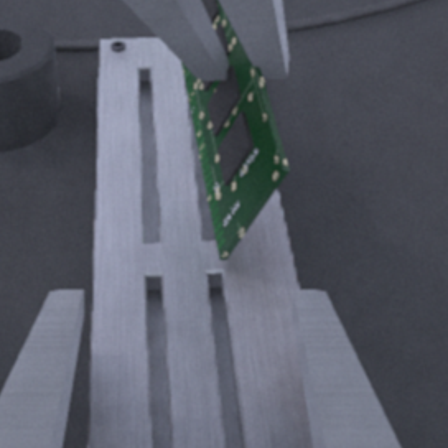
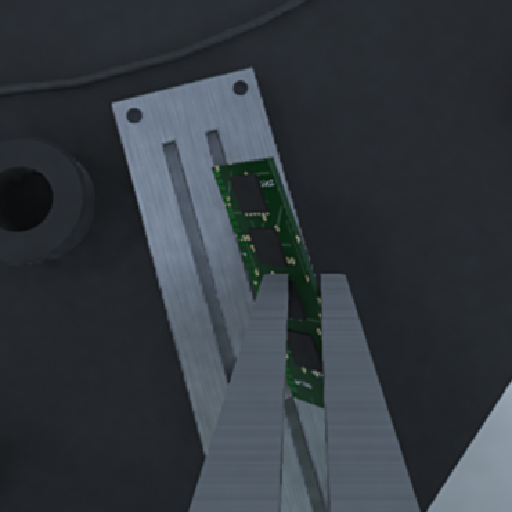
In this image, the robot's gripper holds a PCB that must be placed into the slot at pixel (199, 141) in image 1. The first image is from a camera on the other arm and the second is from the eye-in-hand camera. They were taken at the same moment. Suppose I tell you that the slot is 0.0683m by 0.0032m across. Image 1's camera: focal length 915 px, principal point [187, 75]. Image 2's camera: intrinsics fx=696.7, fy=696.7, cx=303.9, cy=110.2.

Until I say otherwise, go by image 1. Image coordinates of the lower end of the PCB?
[198, 141]

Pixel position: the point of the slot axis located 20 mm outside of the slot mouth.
[199, 74]

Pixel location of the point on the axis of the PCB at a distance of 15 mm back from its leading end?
[224, 97]

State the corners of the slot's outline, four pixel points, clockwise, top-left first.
[184, 65], [195, 65], [218, 238], [203, 239]

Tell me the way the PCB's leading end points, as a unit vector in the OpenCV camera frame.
[-0.38, 0.69, 0.61]

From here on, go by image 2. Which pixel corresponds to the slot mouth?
[244, 245]

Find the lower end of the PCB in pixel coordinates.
[254, 282]

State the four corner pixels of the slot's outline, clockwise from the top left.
[206, 132], [216, 129], [284, 363], [273, 367]

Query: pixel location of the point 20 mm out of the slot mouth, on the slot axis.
[252, 245]

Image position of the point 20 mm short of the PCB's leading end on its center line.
[294, 287]

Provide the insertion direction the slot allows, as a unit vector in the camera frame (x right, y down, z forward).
[-0.18, 0.19, 0.97]

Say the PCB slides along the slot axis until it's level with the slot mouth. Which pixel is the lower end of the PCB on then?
[251, 280]

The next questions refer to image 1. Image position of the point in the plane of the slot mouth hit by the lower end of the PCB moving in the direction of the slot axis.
[198, 167]

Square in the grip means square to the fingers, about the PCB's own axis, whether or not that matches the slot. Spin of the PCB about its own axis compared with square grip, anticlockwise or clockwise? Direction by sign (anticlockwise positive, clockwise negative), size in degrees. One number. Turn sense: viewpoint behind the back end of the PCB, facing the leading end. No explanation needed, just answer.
23

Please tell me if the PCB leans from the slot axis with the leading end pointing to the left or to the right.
left

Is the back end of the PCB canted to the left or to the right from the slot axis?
right

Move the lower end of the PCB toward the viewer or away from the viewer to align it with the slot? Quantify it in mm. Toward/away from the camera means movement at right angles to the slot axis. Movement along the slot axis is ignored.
10 mm away

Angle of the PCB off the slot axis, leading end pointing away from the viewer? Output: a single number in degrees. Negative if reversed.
7

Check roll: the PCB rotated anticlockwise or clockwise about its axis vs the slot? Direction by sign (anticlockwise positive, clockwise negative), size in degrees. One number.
6

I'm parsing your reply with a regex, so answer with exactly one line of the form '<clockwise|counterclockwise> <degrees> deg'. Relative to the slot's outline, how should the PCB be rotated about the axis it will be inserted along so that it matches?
clockwise 6 deg

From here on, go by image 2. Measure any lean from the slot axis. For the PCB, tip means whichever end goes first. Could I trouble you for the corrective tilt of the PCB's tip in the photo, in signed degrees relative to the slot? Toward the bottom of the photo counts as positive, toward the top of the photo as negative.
+2°
